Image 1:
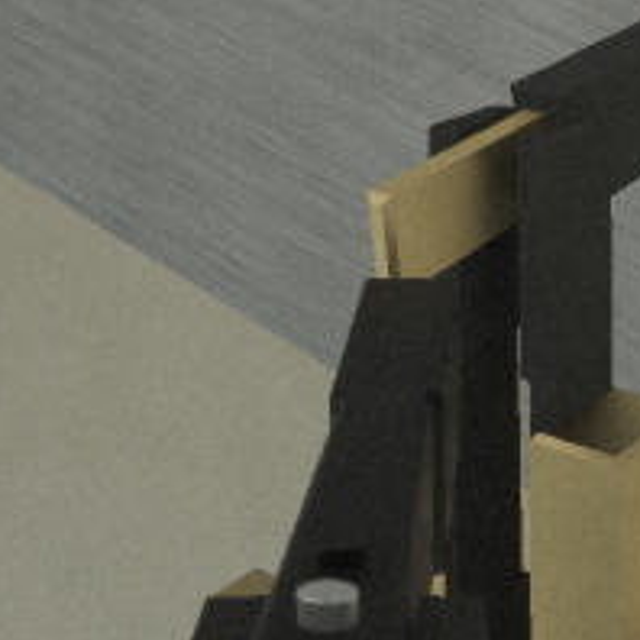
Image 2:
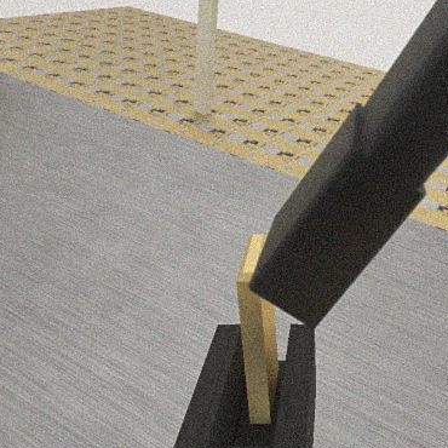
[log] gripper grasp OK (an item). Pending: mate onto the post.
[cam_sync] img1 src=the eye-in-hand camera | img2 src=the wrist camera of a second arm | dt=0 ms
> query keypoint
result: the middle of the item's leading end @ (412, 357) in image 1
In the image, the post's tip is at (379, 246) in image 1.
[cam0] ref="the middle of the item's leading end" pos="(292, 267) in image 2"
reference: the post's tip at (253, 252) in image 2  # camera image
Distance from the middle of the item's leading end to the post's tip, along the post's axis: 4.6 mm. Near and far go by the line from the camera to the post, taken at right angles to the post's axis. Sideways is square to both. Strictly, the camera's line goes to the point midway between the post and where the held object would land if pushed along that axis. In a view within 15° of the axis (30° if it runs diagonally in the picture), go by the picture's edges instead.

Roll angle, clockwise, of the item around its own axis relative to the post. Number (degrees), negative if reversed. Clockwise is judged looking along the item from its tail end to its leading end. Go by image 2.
5

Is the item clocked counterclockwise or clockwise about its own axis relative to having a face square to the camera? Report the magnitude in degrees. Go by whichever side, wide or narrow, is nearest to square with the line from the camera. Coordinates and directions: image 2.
14° counterclockwise

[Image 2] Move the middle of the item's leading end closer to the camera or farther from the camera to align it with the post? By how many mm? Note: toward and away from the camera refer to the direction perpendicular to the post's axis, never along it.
11 mm farther

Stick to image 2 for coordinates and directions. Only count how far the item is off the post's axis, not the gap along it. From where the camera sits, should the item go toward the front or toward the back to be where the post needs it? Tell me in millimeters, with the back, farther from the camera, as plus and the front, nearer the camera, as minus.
+11 mm

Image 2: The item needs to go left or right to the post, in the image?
Left

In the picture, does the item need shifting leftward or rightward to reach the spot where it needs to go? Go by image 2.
It needs shifting leftward.

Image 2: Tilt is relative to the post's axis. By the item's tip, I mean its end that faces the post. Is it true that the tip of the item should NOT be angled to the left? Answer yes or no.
yes

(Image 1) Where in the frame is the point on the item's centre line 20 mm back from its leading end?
(392, 460)

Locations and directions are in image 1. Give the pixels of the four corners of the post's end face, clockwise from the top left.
(368, 202), (381, 205), (390, 289), (378, 286)

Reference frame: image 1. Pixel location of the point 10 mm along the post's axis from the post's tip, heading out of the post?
(319, 281)

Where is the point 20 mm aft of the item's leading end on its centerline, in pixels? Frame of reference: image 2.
(370, 164)

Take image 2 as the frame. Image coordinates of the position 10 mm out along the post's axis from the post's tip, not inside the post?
(249, 200)

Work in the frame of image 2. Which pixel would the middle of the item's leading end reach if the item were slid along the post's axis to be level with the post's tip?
(293, 292)

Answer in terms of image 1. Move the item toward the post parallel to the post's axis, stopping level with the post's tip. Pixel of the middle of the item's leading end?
(438, 339)
